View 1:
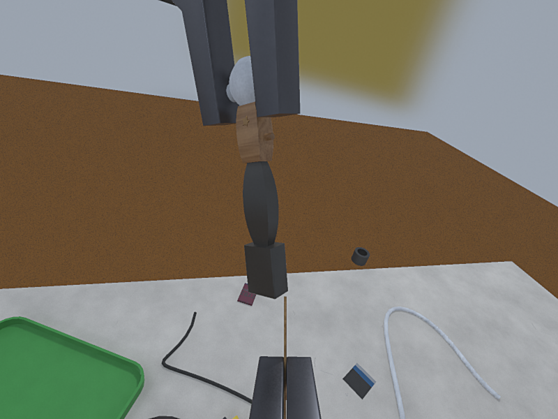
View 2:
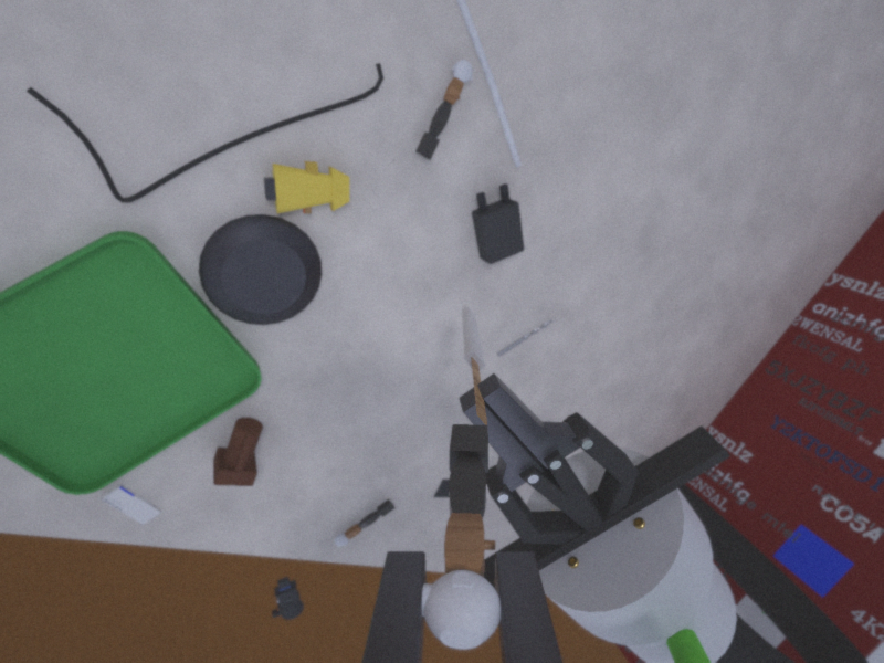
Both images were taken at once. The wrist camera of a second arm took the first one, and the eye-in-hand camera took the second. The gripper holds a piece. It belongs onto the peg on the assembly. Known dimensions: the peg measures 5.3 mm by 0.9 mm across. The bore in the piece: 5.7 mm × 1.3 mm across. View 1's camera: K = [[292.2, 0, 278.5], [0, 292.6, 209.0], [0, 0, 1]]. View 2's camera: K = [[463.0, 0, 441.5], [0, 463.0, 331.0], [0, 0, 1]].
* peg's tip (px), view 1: (285, 299)
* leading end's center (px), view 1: (268, 292)
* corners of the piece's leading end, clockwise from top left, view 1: (247, 292), (261, 285), (288, 291), (275, 299)
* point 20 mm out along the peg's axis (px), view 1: (285, 239)
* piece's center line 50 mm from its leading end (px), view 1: (254, 134)
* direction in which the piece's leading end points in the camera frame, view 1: [0.08, 0.99, 0.12]
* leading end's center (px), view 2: (470, 433)
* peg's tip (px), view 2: (482, 419)
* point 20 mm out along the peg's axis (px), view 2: (486, 449)
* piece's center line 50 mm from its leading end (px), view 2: (464, 549)
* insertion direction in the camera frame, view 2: [0.03, -0.25, 0.97]
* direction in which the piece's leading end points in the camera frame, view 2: [0.08, -0.30, 0.95]
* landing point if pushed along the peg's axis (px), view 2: (469, 430)
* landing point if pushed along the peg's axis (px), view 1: (268, 300)
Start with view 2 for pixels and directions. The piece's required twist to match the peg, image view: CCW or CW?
CW
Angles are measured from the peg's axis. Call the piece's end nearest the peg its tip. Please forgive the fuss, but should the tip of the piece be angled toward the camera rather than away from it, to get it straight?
No
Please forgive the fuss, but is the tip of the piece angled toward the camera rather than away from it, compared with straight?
Yes
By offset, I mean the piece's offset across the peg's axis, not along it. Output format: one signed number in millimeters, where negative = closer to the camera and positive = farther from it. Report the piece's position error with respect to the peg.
3.5
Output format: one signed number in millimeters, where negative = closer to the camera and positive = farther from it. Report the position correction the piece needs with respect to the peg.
-3.5
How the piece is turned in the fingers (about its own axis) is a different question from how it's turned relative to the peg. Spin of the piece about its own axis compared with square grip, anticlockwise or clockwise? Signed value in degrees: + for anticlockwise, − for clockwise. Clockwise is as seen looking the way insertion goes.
0
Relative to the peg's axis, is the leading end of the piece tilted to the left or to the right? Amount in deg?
right, 3 degrees
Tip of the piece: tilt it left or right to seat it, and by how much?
Left by 3°
